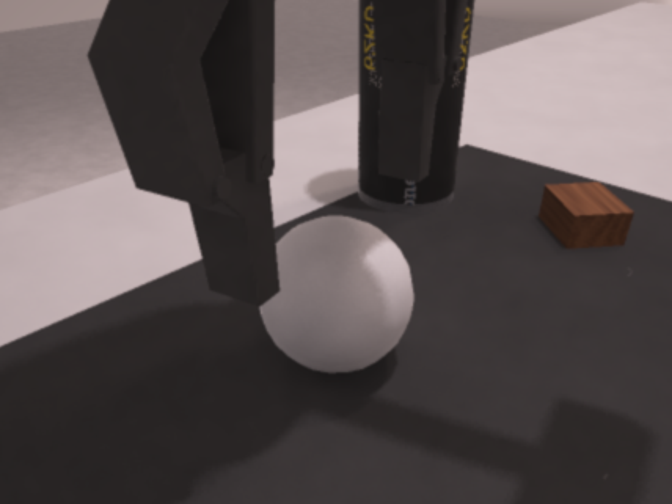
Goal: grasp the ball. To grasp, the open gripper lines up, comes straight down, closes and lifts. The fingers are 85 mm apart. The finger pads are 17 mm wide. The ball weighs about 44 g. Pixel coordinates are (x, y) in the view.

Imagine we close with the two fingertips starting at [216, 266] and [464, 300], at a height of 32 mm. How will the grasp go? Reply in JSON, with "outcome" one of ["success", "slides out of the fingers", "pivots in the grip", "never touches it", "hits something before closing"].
{"outcome": "success"}
